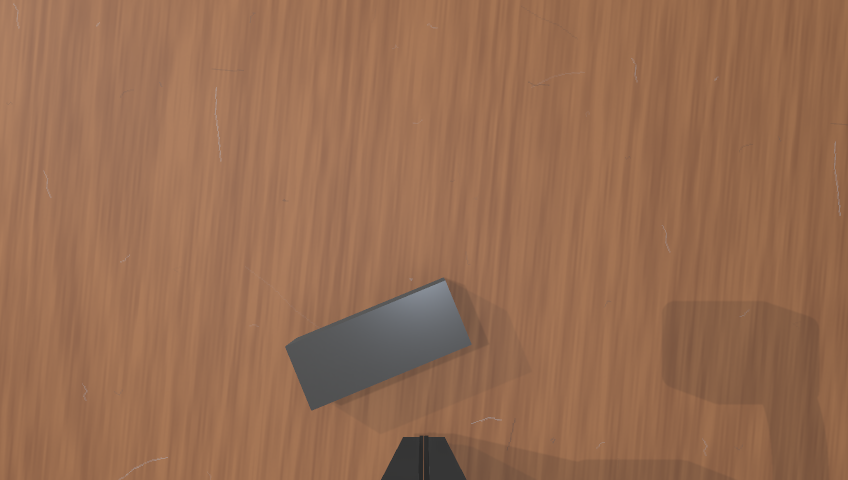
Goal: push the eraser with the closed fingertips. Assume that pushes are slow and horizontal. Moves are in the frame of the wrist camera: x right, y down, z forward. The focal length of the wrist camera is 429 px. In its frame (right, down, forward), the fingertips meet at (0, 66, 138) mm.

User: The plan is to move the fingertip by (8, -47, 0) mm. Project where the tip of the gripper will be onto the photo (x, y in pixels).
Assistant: (447, 298)

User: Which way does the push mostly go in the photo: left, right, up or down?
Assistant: up

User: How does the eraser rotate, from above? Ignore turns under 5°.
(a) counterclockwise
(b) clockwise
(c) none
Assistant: a

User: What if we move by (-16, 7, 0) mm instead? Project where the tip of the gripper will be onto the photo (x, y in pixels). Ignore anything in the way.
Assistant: (372, 466)

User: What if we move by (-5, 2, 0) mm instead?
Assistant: (407, 450)
